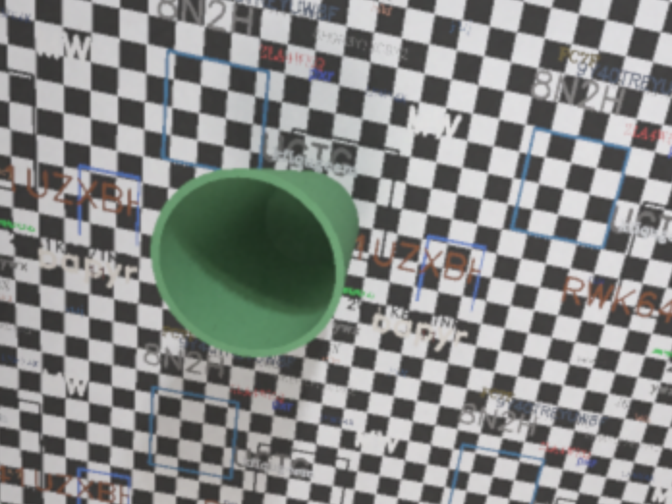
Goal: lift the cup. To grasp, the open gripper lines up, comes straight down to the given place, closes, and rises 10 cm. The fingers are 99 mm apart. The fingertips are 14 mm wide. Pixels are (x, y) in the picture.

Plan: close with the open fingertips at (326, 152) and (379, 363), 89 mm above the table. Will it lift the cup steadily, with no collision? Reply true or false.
false
